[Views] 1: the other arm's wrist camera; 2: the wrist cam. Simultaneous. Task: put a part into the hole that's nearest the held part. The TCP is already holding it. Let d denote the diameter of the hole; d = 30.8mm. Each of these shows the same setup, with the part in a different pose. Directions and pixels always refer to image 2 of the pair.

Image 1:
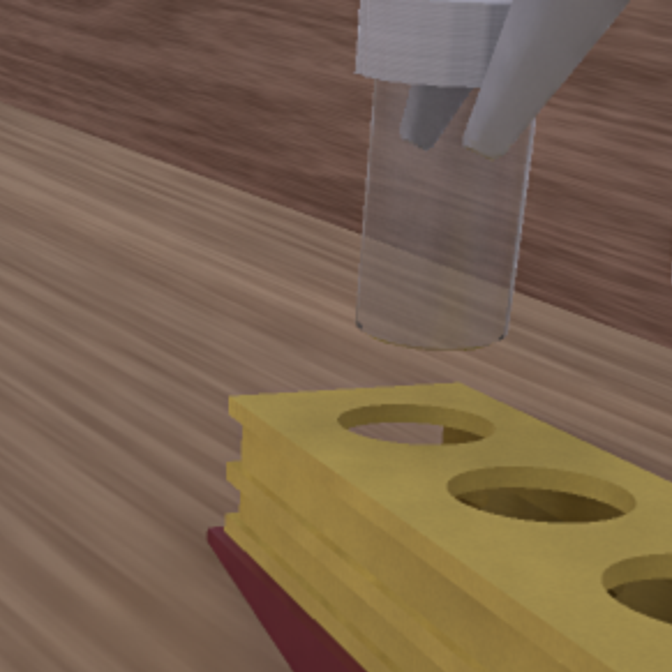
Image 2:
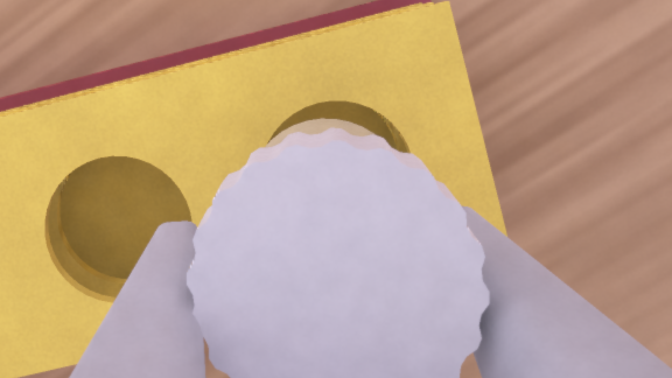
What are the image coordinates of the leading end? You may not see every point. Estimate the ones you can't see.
(326, 196)
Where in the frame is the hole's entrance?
(336, 176)

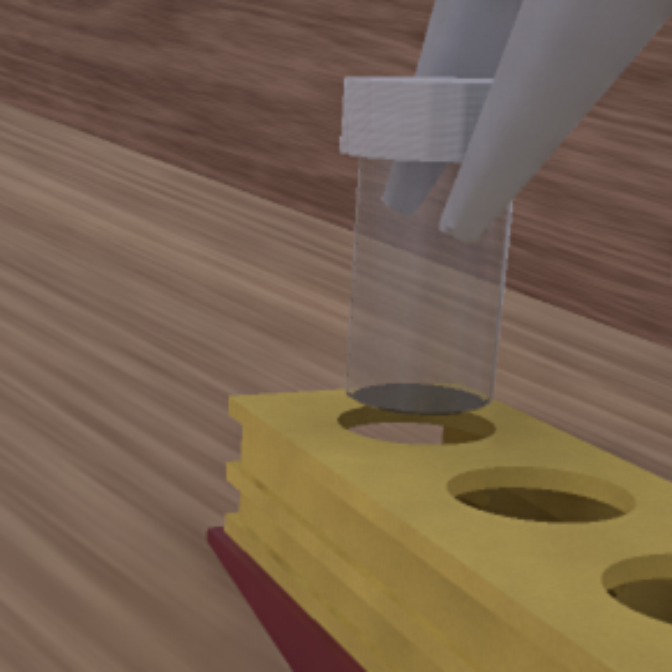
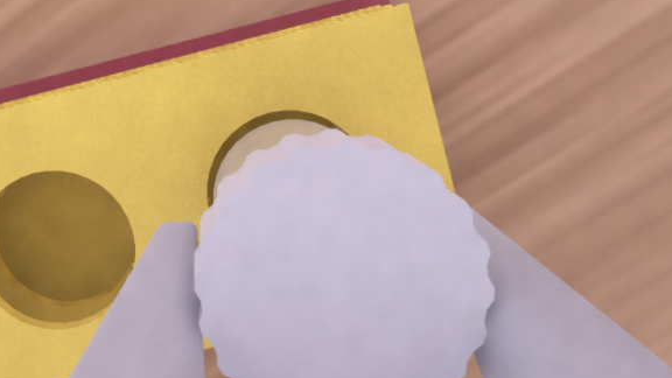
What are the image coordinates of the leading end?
(291, 196)
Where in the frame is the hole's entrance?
(289, 191)

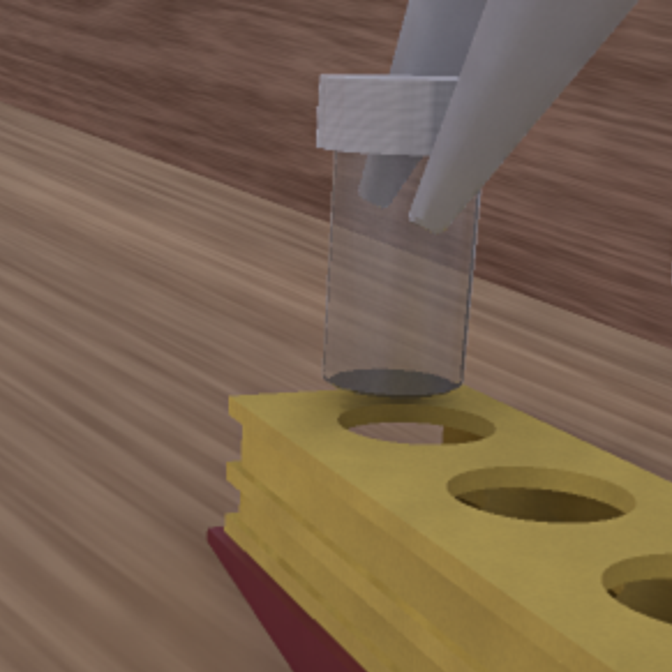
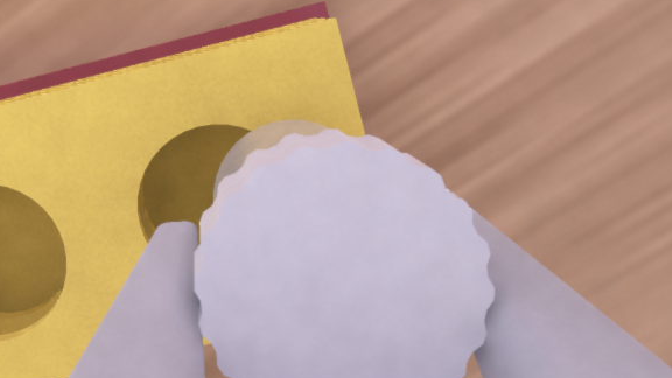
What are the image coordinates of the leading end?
(291, 196)
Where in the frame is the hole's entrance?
(218, 205)

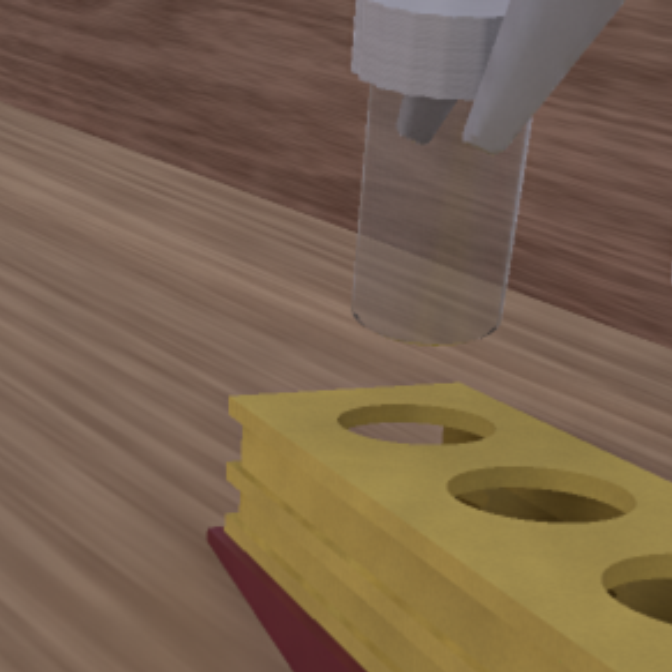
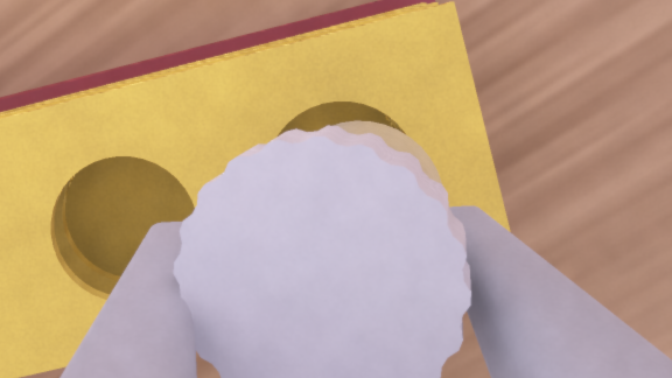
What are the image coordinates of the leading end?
(361, 199)
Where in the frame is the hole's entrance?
(341, 176)
